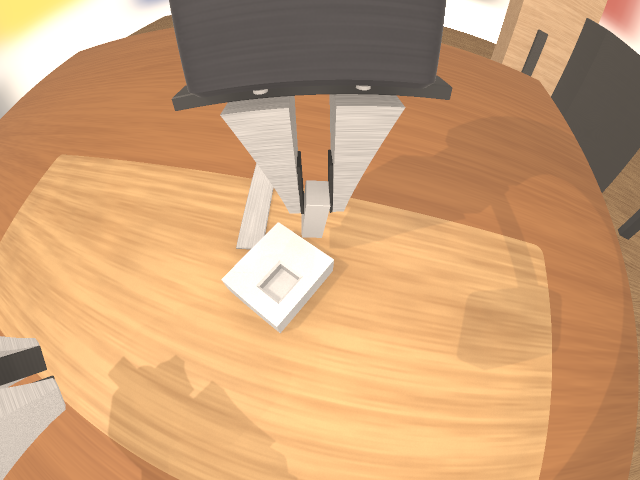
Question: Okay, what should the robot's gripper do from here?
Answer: Tilt the gripped piece's rear end 5 deg to the left and 5 deg away from the viewer, pivoting on its tip. Roll it 40 deg clockwise, as seen from its rear end. Shift the gripped piece 21.4 mm to the left and 26.8 mm toward the viewer. Then slide it straight in.
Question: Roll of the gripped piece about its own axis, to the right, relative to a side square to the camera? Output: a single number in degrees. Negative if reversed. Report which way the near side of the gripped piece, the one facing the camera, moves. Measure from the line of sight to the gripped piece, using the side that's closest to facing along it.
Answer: 10
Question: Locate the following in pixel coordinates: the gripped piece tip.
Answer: [311, 226]
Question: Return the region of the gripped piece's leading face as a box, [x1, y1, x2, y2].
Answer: [301, 214, 321, 238]
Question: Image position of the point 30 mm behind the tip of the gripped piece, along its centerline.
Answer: [317, 194]
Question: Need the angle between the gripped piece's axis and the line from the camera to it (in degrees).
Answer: 30 deg
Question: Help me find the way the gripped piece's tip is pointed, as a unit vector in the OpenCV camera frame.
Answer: [-0.12, 0.45, 0.88]
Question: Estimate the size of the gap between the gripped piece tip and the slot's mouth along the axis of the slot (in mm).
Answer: 8.6 mm
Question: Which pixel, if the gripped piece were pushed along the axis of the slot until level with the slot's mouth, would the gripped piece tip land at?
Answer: [311, 234]
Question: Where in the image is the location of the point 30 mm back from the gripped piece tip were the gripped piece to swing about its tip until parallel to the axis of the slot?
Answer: [310, 190]
